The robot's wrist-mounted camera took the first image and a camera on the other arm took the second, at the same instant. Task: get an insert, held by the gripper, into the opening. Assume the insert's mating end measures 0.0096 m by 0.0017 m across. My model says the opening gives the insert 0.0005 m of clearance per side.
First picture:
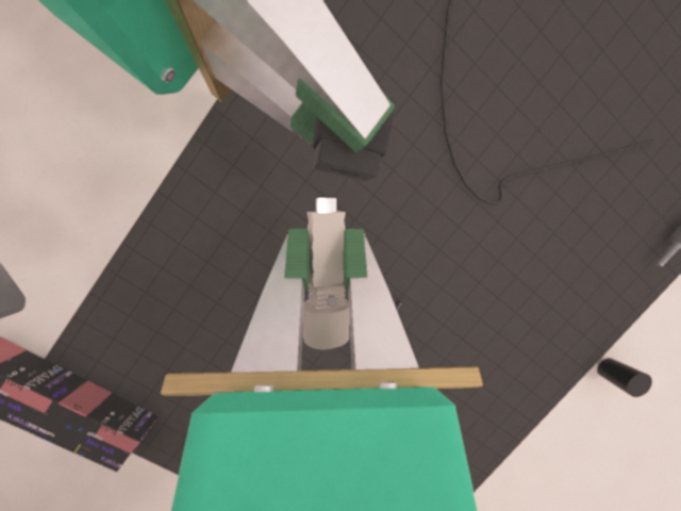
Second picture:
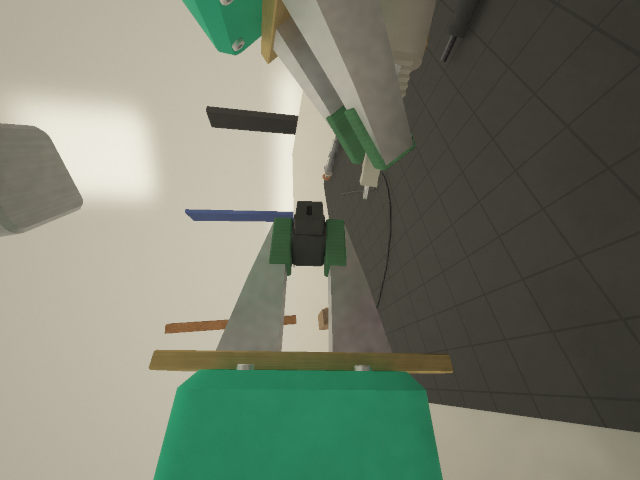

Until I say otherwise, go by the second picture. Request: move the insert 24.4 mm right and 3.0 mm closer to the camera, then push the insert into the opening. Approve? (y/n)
No. That move goes the wrong way. Tilt the insert's tail end 3 deg left and 11 deg closer to the camera, pivoting on its tip. Turn it 10 deg counterclockwise, as seen from its tail end. Move the insert 24.4 mm left and 3.0 mm closer to the camera. Then slide it straight in.
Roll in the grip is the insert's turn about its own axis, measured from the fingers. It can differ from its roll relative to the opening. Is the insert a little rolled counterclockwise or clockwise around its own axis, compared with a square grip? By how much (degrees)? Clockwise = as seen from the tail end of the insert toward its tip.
21 deg clockwise
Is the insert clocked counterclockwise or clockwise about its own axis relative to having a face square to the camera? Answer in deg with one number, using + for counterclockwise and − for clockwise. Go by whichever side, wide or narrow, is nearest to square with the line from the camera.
5
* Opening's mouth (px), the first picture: (344, 172)
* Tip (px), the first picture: (326, 198)
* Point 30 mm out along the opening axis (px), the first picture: (329, 257)
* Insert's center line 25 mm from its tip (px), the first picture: (326, 253)
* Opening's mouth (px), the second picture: (309, 209)
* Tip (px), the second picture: (364, 197)
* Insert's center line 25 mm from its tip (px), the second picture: (376, 137)
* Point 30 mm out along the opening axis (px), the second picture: (311, 140)
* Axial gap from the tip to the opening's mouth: 7.1 mm
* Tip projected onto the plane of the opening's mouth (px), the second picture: (362, 211)
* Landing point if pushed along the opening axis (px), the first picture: (329, 181)
